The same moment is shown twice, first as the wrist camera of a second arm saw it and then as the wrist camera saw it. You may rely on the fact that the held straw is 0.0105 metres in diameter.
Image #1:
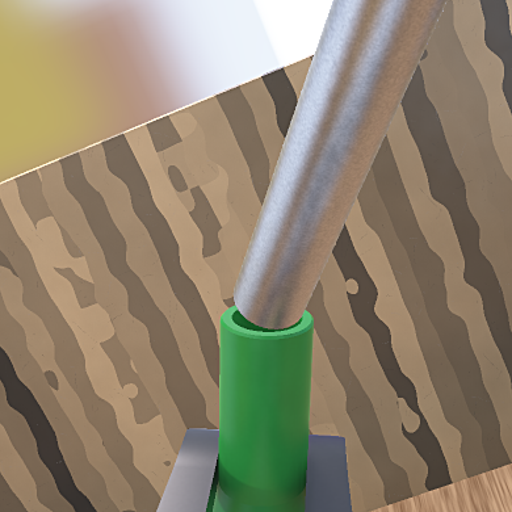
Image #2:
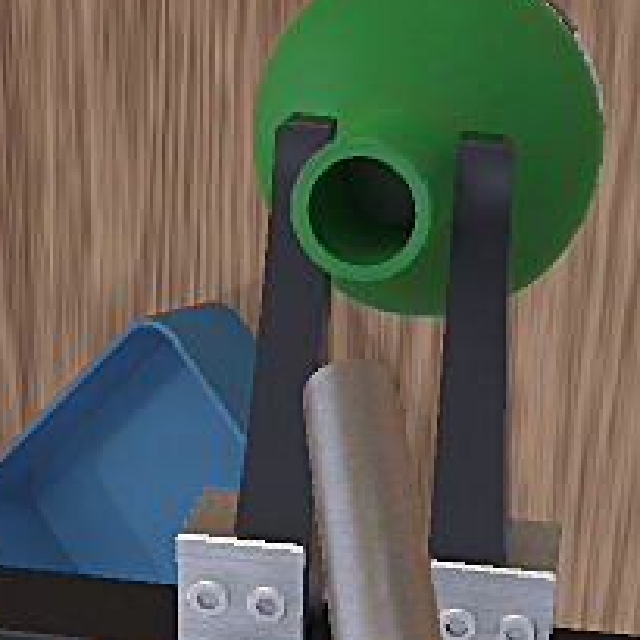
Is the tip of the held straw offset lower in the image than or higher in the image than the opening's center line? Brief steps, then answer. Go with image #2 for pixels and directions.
Tip at [351, 395], opening at [362, 212]
Gap along the axis ≈ 10.6 mm
Pushed straight in, it lands at [365, 372]
Its miss has a component of 160.5 px toward the bottom of the picture
Scale that way ≈ 9.01 px/mm
Offset = 160.5 / 9.01 = 17.8 mm
Final answer: Lower
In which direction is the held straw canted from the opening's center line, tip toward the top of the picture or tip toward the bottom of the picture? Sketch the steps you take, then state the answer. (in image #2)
Tip at [351, 395]
30 mm back along its center line: [383, 608]
If it were straight, that would be at [304, 475]
The difference has a component of 147.6 px toward the bottom of the picture
At about 10.03 px/mm, that's 147.6 / 10.03 = 14.7 mm
Its rear end leans asin(14.7 / 30) = 29° that way, so its tip points toward the top of the picture
Final answer: Up
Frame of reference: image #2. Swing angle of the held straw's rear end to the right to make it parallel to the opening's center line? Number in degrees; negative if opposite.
-12
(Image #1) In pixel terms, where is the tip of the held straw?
[269, 298]
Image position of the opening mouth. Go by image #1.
[267, 317]
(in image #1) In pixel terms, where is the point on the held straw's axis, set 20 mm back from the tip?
[308, 201]
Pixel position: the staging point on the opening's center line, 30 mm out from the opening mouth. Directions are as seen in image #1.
[272, 140]
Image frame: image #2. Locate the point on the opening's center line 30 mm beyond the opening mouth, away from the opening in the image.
[317, 260]
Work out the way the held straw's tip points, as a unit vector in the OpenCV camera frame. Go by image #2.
[-0.16, -0.77, 0.61]
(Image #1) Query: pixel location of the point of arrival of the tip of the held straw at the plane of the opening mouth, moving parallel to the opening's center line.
[267, 366]
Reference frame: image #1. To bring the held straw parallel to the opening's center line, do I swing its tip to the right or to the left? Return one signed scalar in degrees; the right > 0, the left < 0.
+13
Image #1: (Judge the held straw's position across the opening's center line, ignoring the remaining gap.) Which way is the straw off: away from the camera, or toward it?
toward
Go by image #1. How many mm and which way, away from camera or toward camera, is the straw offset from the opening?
17.8 mm toward the camera.
